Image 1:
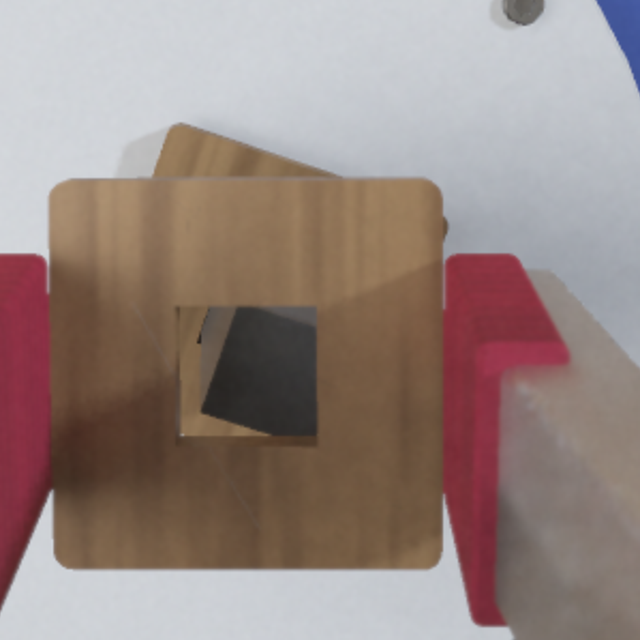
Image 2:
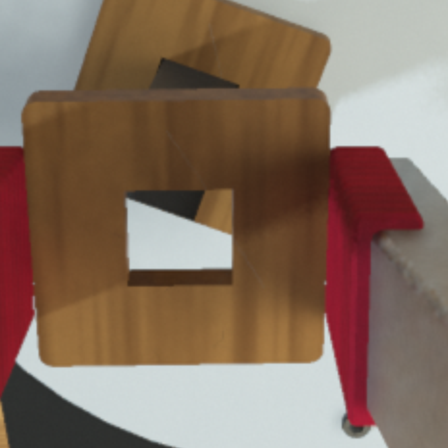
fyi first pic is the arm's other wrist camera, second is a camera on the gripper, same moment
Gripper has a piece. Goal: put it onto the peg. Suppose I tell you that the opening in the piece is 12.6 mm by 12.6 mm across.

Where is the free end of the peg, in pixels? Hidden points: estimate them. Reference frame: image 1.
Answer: (275, 375)
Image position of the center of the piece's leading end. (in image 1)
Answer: (248, 367)
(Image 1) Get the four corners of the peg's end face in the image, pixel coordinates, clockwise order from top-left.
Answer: (238, 302), (351, 338), (311, 448), (199, 413)
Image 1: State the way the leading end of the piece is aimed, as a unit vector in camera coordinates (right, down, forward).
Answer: [0.02, -0.06, 1.00]
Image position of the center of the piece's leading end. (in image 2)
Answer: (179, 223)
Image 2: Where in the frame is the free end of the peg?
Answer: (165, 166)
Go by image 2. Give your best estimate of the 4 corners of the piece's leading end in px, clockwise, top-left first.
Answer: (25, 89), (327, 86), (319, 344), (44, 348)
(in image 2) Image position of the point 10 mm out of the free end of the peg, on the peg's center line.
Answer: (155, 194)
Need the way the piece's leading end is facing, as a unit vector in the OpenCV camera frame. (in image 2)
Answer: [-0.02, -0.33, 0.94]
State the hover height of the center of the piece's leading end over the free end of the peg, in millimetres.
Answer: 9.7 mm
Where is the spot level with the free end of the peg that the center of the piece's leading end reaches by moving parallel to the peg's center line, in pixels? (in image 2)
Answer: (188, 194)
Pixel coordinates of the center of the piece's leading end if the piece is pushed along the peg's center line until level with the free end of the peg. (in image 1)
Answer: (246, 339)
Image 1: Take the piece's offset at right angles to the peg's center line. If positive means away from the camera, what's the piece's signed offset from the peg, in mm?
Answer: -4.0 mm
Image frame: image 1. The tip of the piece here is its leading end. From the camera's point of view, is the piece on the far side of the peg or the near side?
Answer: The near side
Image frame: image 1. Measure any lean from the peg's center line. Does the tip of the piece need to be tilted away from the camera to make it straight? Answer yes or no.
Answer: no
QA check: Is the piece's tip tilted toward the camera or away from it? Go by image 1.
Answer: The tip is tilted 5° away from the camera.
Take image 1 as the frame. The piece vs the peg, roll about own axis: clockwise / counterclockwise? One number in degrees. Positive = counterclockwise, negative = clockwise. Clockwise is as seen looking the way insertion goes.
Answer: 19
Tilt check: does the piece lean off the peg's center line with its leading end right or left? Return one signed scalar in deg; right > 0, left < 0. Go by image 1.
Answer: 5
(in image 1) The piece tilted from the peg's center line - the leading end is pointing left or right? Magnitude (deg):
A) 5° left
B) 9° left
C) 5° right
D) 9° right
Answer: C
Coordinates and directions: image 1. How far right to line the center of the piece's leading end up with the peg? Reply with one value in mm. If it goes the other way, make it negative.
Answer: 2.4
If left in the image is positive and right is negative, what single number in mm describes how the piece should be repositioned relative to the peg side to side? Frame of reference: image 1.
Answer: -2.4 mm
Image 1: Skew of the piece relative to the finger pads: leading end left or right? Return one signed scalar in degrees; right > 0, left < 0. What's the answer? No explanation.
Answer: 1
